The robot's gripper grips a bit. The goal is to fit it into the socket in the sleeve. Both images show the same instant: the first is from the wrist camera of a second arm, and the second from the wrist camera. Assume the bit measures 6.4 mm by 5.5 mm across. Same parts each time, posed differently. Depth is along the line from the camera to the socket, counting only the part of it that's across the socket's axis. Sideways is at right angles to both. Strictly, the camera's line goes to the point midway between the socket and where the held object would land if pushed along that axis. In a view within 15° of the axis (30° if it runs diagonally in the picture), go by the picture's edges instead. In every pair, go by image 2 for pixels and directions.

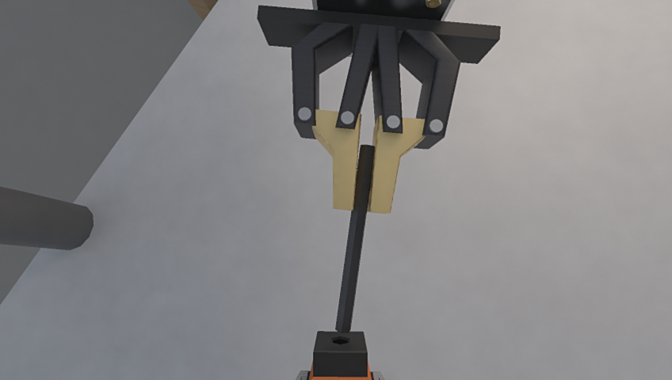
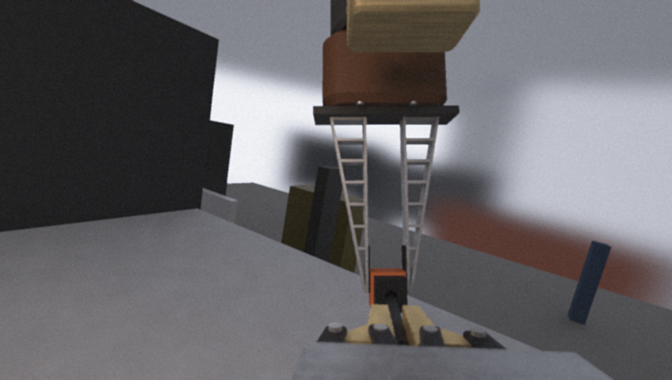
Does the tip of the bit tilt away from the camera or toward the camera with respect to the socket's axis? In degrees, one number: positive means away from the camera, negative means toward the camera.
+8
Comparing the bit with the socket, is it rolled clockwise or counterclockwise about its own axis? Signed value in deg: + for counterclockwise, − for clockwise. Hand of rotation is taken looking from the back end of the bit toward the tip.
-11

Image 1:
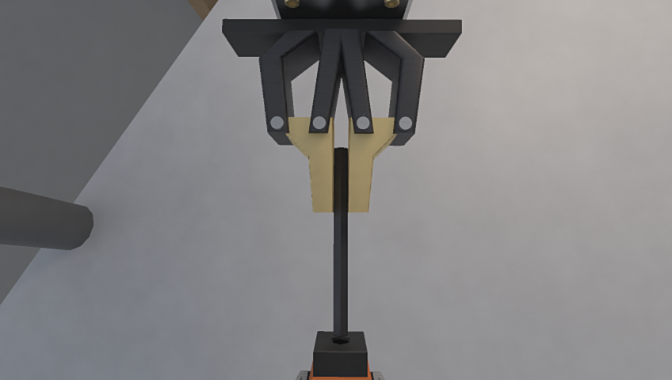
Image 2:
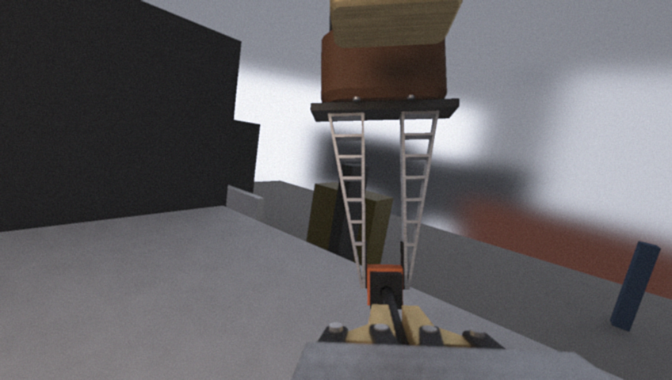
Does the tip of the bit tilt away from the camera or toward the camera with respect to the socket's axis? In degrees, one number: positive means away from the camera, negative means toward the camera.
0
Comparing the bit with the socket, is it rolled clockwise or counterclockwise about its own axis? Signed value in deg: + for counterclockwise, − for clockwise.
0
